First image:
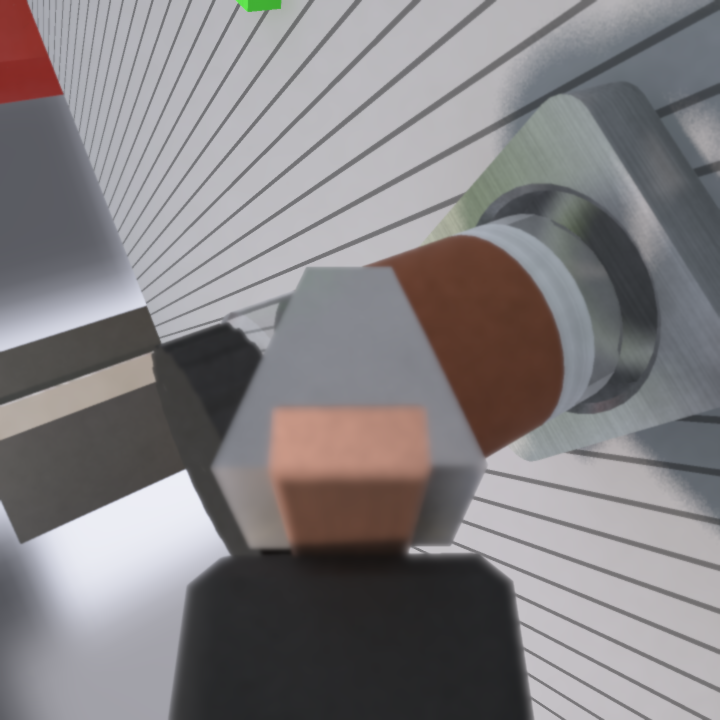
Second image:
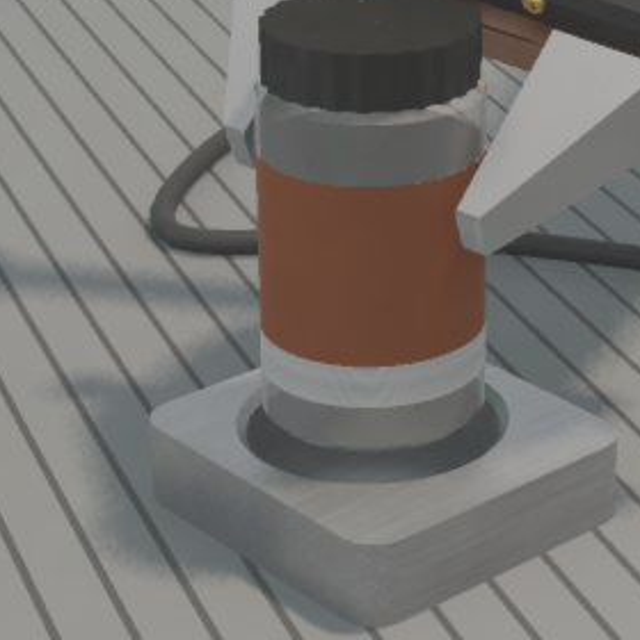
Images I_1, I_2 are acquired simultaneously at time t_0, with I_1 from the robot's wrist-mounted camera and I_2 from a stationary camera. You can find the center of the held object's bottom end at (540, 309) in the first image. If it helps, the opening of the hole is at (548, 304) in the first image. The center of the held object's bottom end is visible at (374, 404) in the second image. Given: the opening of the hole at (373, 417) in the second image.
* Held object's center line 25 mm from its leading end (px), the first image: (462, 345)
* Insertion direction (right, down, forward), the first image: [0.82, -0.35, 0.45]
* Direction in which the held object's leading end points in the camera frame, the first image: [0.82, -0.35, 0.45]
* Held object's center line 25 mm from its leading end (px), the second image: (373, 296)
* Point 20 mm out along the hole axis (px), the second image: (372, 332)
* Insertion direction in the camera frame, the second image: [-0.03, 0.94, 0.34]
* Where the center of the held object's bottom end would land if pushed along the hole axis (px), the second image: (374, 417)
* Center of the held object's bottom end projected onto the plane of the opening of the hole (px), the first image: (549, 305)
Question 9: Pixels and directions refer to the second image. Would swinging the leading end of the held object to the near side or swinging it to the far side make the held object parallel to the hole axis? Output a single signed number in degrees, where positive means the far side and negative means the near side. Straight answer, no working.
0
